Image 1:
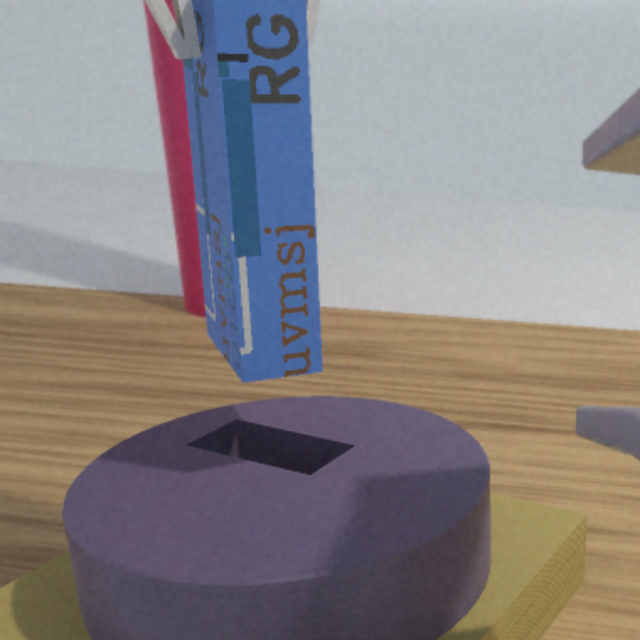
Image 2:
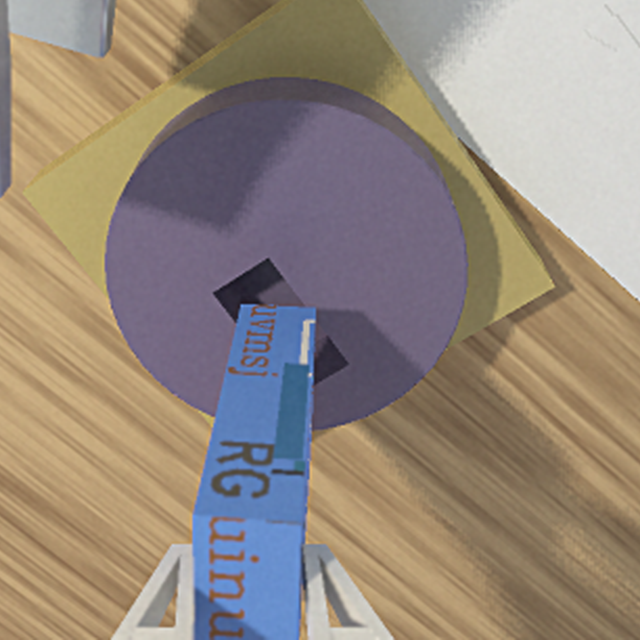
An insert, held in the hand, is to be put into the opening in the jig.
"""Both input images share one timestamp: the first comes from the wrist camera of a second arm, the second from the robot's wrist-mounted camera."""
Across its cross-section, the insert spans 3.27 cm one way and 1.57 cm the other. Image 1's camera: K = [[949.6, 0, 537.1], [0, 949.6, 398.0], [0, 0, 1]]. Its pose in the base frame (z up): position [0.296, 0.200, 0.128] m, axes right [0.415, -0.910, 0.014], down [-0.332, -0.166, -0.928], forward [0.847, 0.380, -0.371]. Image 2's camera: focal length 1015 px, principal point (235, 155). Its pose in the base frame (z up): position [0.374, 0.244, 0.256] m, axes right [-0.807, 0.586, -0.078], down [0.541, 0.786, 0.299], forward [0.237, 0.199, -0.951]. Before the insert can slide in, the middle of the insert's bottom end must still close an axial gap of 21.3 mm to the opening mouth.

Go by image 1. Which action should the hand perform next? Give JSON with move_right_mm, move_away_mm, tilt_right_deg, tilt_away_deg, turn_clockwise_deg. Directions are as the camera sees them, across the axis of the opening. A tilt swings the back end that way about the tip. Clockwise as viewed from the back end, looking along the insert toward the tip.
{"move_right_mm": -0.2, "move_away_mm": -0.1, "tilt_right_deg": -2, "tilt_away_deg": 0, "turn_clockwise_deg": -36}
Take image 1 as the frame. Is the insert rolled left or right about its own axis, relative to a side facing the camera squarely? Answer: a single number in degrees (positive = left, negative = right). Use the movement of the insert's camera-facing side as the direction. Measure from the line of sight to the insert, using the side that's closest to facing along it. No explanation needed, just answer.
-13
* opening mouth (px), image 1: (270, 445)
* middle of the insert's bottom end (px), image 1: (262, 352)
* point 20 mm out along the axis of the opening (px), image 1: (262, 358)
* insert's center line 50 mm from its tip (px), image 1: (245, 103)
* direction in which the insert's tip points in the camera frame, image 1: [-0.04, 0.93, 0.36]
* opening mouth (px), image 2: (281, 329)
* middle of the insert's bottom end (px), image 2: (276, 375)
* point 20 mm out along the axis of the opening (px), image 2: (278, 371)
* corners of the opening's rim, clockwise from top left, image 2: (212, 293), (268, 257), (349, 364), (293, 397)
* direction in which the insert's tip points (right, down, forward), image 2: [0.10, -0.29, 0.95]
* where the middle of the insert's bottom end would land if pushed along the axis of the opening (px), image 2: (280, 329)
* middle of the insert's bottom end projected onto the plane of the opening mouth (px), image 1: (271, 445)
